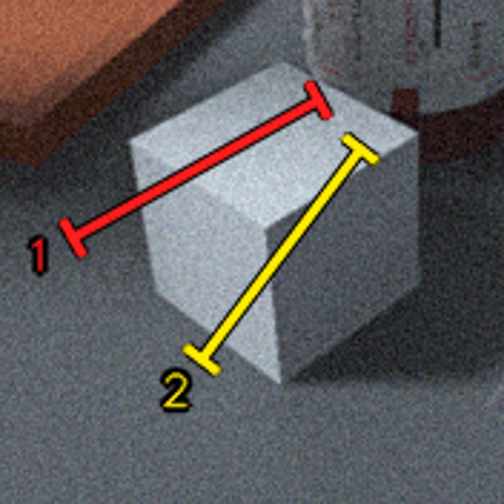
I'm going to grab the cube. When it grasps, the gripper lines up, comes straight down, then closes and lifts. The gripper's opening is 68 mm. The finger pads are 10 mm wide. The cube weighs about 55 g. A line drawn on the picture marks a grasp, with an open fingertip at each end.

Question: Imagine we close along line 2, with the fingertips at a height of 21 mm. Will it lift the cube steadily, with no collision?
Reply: Yes.
